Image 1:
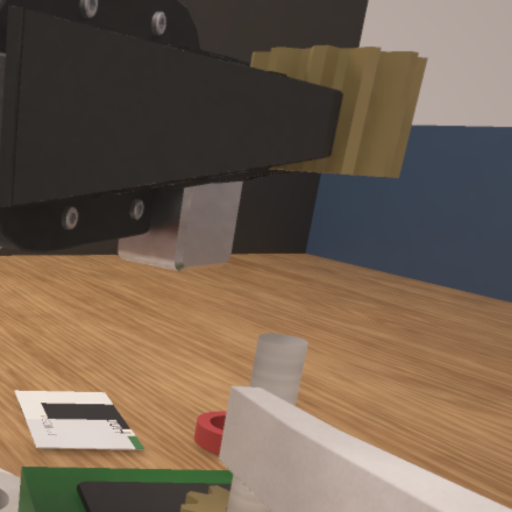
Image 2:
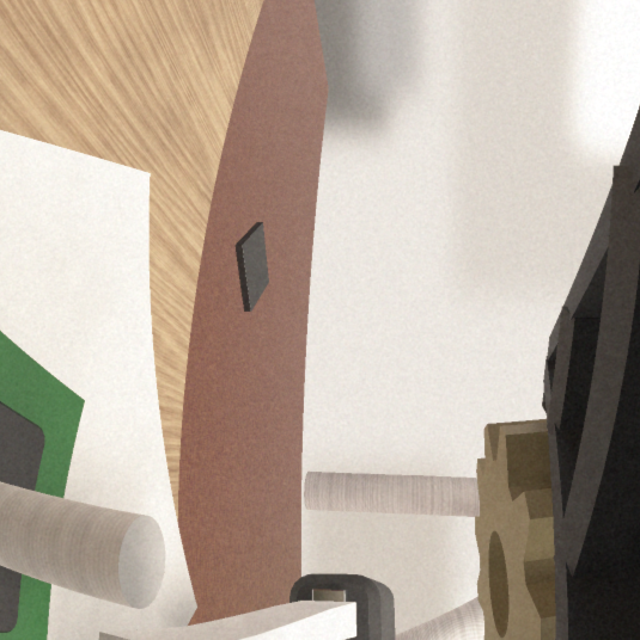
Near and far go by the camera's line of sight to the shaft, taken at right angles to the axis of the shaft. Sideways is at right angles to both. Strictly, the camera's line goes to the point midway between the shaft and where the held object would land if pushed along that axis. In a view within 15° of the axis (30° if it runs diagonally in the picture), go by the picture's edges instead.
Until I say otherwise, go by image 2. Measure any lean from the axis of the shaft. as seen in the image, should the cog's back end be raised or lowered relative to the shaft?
it should be lowered.
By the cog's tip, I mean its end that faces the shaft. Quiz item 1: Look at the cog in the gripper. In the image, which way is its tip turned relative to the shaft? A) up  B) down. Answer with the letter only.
B
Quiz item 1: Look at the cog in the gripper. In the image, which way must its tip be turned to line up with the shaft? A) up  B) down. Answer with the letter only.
A
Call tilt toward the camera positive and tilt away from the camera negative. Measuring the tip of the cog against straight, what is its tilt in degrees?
-2°
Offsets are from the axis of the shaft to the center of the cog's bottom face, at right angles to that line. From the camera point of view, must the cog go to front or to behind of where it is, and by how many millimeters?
To behind, 1 mm
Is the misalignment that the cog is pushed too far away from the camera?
No
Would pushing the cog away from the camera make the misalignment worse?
No
